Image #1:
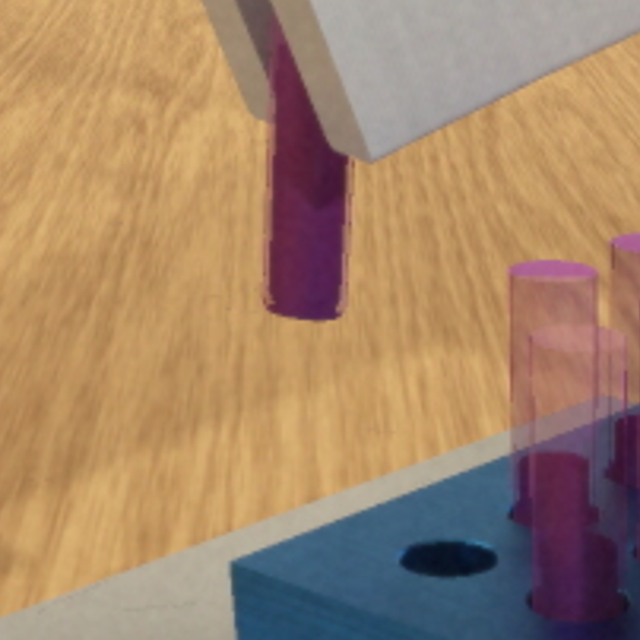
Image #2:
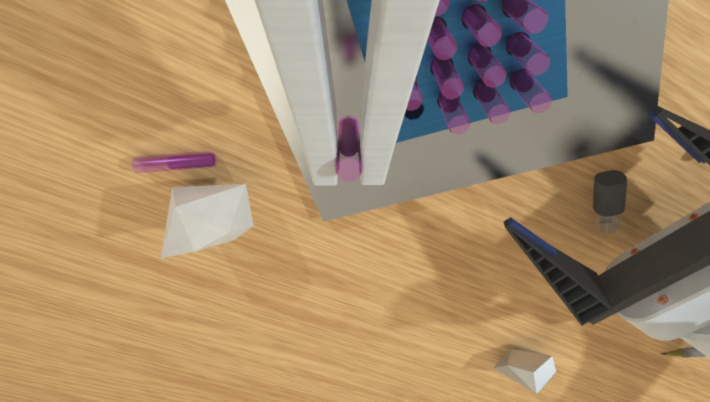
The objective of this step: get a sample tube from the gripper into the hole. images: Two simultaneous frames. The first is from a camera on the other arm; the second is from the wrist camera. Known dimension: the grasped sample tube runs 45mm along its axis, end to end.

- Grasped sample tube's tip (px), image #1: [303, 311]
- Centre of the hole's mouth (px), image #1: [449, 557]
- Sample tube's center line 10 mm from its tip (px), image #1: [308, 211]
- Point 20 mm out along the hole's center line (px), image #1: [442, 353]
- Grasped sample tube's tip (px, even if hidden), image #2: [348, 124]
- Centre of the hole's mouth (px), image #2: [413, 109]
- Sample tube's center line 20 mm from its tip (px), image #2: [348, 142]
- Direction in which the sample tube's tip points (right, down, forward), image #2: [-0.02, -0.49, 0.87]
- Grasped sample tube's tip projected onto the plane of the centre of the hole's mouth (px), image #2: [348, 107]
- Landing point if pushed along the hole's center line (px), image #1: [314, 467]
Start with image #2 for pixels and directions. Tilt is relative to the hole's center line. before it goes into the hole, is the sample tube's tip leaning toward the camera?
no
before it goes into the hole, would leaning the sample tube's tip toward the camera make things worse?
no
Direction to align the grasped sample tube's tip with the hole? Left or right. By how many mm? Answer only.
28.6 mm right
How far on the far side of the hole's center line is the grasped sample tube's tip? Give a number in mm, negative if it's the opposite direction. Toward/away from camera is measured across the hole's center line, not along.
-5.4
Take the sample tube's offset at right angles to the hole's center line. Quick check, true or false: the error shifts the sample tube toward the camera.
True
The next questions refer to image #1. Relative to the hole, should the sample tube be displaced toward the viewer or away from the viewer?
Toward the viewer
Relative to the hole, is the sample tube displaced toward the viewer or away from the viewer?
Away from the viewer
